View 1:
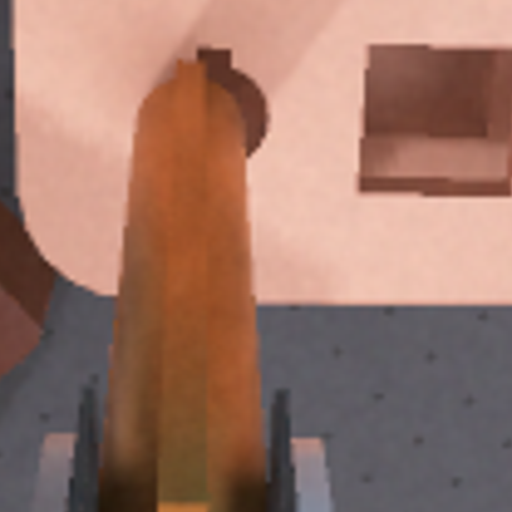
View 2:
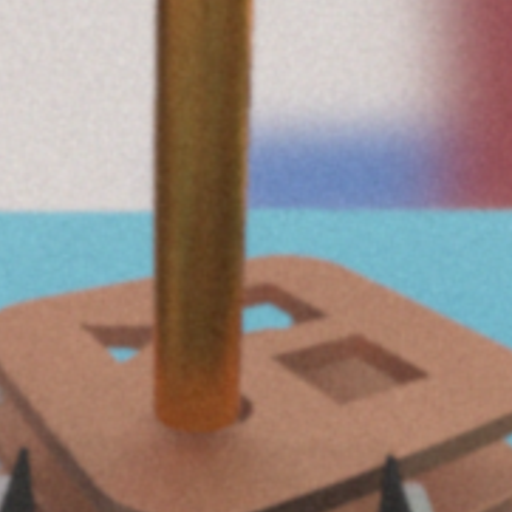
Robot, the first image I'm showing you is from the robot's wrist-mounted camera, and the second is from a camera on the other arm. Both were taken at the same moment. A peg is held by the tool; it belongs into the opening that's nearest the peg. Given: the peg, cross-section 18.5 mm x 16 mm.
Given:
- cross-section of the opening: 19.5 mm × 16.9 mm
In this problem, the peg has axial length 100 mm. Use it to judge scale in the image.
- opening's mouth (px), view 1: (212, 118)
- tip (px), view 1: (189, 127)
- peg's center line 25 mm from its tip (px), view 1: (187, 204)
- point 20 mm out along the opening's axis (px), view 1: (213, 177)
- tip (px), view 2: (196, 411)
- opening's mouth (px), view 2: (208, 407)
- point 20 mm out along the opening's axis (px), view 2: (210, 309)
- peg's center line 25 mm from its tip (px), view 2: (198, 285)
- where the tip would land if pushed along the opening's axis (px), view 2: (196, 414)
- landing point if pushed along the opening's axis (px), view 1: (189, 125)

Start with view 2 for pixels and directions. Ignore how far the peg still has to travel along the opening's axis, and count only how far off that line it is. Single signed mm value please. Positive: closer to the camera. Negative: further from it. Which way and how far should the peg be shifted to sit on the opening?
-2.8

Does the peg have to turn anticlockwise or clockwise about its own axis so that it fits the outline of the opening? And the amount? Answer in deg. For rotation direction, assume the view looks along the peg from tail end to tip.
0°

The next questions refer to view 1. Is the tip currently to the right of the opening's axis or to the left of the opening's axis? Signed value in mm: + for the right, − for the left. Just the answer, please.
-3.4

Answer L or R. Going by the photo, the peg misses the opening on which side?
L
